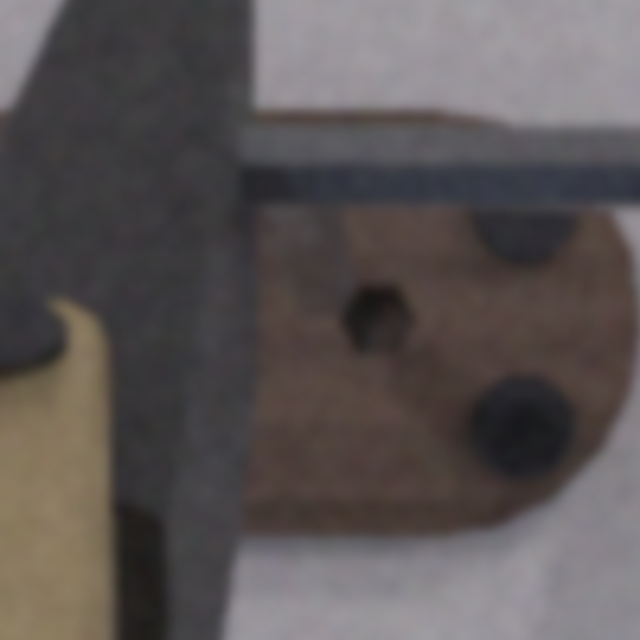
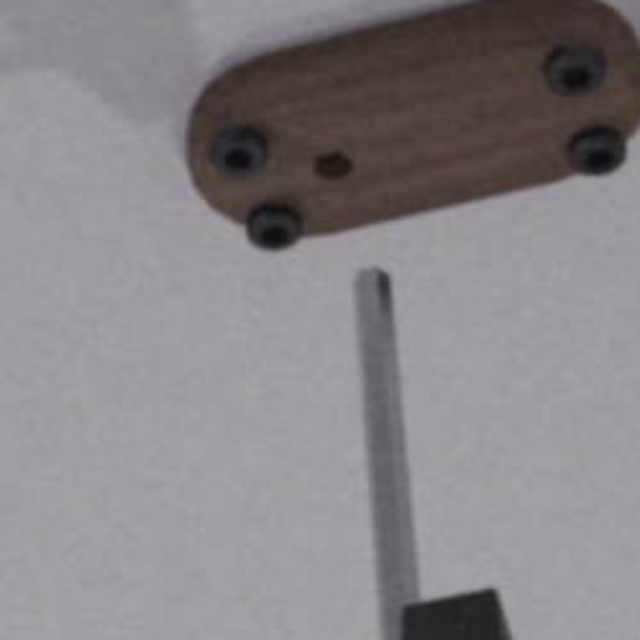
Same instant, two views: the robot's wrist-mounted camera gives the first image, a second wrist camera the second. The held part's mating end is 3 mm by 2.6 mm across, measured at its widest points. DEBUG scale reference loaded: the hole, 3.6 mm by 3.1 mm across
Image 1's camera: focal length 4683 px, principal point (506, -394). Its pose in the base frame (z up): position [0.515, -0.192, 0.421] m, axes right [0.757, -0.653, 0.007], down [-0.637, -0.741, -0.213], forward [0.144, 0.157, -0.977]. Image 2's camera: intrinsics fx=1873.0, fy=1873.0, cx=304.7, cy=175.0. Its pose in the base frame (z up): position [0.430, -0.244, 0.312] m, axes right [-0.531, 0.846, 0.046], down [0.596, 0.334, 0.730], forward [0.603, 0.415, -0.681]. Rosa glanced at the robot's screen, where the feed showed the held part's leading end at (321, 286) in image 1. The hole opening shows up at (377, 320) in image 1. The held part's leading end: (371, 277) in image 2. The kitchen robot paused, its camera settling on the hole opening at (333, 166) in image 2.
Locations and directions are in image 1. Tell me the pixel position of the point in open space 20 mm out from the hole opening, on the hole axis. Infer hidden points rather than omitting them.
(367, 289)
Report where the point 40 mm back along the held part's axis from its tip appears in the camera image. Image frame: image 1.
(293, 187)
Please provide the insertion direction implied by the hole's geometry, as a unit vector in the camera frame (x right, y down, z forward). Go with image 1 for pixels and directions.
[-0.01, 0.21, 0.98]
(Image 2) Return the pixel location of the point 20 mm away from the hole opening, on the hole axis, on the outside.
(348, 361)
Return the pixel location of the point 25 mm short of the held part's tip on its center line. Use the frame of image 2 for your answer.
(395, 561)
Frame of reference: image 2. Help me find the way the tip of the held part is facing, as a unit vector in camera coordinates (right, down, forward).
[-0.04, -0.74, 0.67]
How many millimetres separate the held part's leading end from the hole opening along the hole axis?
11.9 mm
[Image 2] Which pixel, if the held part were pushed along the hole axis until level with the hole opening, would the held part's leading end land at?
(361, 165)
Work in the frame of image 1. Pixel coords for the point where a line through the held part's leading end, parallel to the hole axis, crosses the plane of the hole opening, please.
(329, 305)
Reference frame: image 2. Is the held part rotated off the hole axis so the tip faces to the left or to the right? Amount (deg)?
right, 0.2°
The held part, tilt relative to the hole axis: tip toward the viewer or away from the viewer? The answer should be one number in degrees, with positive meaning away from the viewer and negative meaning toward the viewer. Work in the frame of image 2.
-1.0
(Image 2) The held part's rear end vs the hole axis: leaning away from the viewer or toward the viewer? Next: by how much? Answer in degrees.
away, 1.0°
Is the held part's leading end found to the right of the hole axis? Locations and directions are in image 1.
no
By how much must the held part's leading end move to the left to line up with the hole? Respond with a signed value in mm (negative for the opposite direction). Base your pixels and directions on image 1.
-2.2
